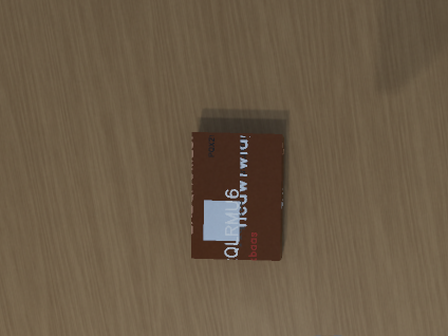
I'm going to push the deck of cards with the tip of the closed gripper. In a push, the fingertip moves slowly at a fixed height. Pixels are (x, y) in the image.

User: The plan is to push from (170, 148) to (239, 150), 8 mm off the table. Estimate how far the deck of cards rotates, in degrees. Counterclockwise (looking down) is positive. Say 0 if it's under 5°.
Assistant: -32
